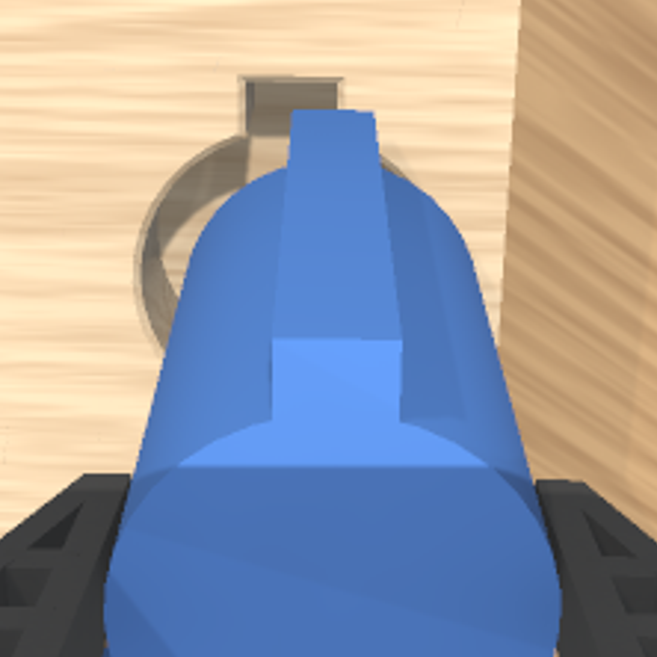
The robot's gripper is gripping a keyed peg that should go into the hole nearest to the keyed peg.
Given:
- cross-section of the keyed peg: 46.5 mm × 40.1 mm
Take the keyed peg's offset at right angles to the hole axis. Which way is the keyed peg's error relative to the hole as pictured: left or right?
Right
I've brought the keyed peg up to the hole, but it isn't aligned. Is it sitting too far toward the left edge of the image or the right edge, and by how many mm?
The right edge, 5.5 mm
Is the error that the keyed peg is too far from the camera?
Yes
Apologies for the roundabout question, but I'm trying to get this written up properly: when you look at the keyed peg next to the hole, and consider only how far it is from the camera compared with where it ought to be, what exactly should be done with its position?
Move it closer to the camera
